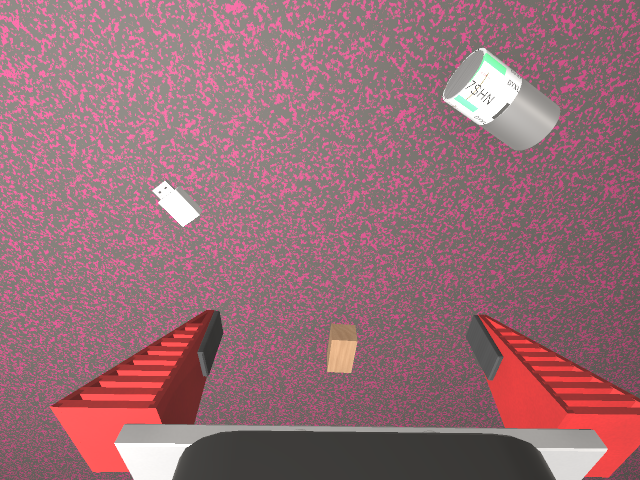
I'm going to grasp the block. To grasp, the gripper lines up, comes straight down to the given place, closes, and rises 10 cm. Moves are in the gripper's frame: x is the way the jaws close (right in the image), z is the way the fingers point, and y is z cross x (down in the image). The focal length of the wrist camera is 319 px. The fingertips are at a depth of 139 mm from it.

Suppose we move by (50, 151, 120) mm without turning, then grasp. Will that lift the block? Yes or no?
Yes

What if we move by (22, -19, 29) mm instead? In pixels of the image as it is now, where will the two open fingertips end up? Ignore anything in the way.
(278, 250) and (499, 254)

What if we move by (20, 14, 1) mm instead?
(270, 343) and (503, 347)
